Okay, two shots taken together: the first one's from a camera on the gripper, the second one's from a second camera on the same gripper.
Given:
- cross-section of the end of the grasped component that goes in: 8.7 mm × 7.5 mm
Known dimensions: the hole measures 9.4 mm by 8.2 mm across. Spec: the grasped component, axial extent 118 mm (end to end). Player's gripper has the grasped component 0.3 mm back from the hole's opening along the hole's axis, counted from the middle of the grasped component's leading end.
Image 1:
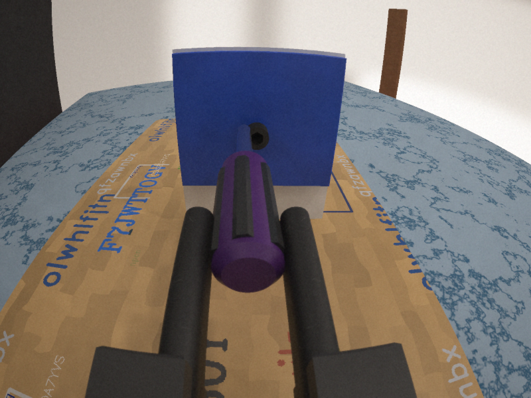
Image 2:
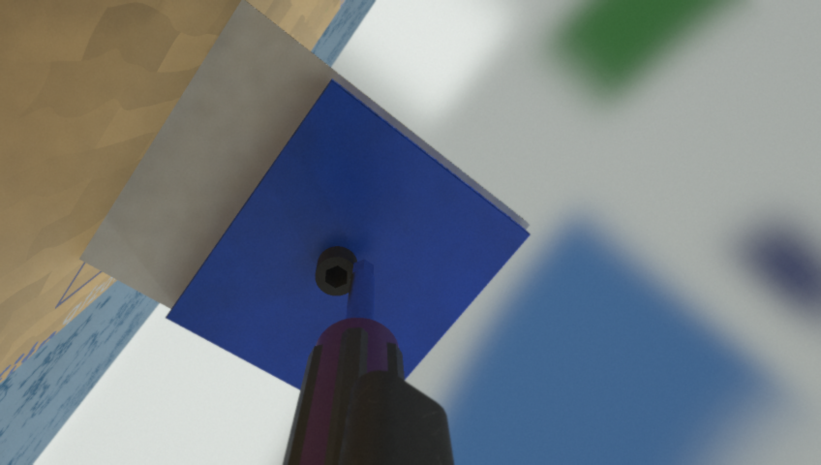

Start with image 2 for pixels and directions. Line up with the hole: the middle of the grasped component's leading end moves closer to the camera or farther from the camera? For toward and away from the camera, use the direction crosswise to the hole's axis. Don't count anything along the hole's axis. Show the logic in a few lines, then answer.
Image 2: leading end at (363, 269), hole at (336, 276)
Image 1: leading end at (244, 129), hole at (256, 138)
Let g be the gap along the axis, d the offset away from image 2's camera, and s the offset to the right in image 2
s ≈ 9.9 mm
In image 2 it looks -3.6 mm out along the axis: 0.42 g + 0.91 d - 0.06 s = -3.6
In image 1 it looks -6.5 mm out along the axis: 0.34 g - 0.45 d - 0.82 s = -6.5
Solving: g = 0.2 mm, d = -3.4 mm
=> farther

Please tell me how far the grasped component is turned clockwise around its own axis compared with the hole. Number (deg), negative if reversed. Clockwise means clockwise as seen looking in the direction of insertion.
0

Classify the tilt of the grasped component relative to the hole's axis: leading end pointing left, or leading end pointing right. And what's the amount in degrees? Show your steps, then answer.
Leading end at (363, 269)
50 mm back along its center line: (358, 341)
If it were straight, that would be at (366, 342)
The difference has a component of 8.2 px left
At about 3.66 px/mm, that's 8.2 / 3.66 = 2.2 mm
Its rear end leans asin(2.2 / 50) = 3° that way, so its leading end points right
=> right, 3 degrees

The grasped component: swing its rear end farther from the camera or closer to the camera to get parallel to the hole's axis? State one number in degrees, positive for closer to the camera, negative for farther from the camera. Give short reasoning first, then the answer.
If it were straight, the grasped component would be seen about 24° from end-on
It's seen about 23° from end-on
Its rear end leans 24 - 23 = 1° closer to the camera, so its leading end points farther from the camera
=> -1
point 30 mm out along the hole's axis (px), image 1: (258, 157)
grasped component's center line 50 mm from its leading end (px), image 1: (244, 165)
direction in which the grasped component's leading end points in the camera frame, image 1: [-0.08, -0.57, 0.82]
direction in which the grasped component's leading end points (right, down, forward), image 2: [-0.07, -0.32, 0.94]
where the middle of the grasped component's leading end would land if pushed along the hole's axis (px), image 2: (363, 268)
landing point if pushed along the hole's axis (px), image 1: (244, 129)
